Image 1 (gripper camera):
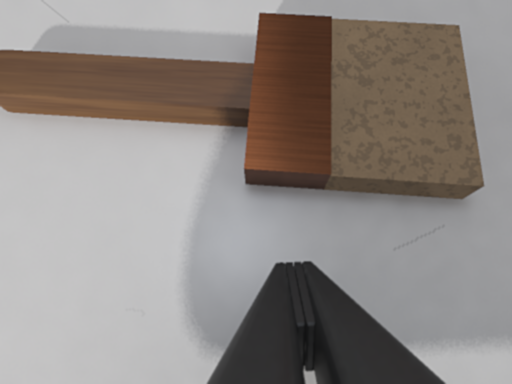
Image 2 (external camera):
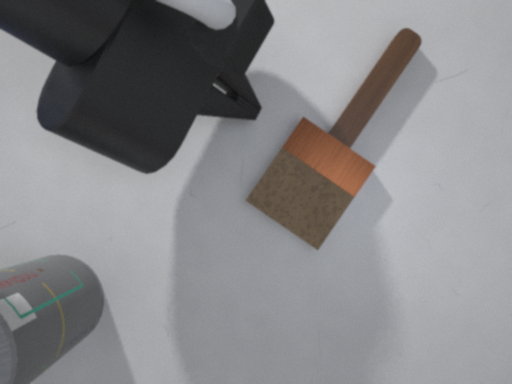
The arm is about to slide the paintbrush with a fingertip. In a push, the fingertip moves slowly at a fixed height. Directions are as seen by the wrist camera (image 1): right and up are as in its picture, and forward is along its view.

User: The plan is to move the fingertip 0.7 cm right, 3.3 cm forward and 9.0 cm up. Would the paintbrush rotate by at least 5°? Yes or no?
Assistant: Yes

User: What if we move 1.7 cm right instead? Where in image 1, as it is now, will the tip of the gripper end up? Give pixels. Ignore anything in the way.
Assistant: [352, 283]

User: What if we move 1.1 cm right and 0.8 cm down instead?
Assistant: [331, 310]
